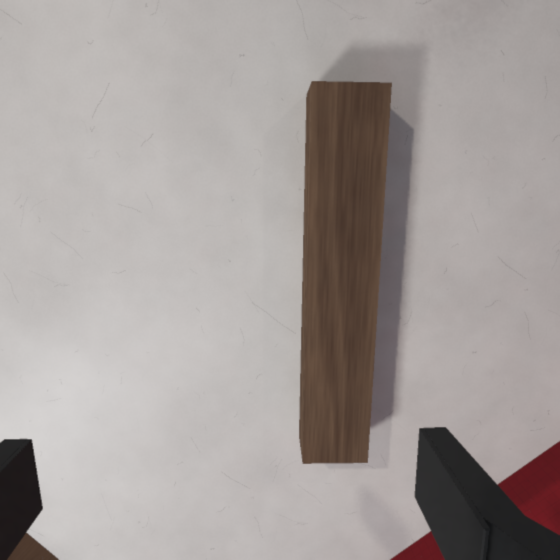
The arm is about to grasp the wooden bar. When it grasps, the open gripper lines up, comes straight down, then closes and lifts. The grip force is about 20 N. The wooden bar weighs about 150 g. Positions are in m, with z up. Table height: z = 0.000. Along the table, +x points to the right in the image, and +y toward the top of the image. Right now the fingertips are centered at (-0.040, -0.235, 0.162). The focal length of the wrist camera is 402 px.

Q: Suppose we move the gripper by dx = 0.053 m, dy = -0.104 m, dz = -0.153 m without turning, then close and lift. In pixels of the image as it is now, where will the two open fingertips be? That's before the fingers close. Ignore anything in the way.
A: (268, 452) and (401, 448)

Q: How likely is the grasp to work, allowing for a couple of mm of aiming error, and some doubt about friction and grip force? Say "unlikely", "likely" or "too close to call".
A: likely
